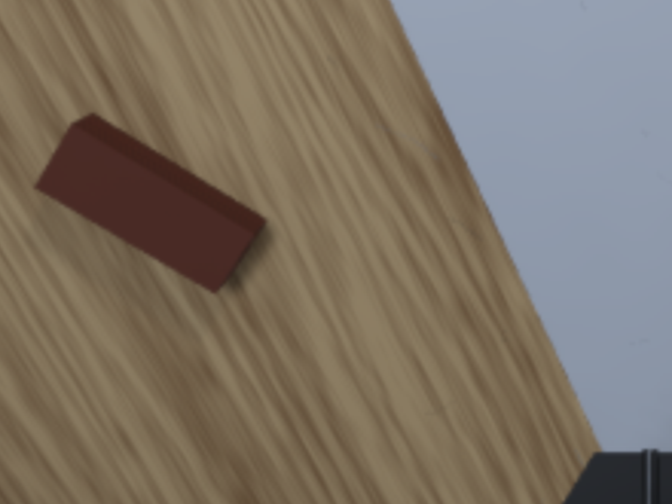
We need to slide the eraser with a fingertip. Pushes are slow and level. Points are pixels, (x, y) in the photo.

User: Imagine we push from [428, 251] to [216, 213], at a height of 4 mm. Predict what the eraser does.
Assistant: It slides along with almost no turn.
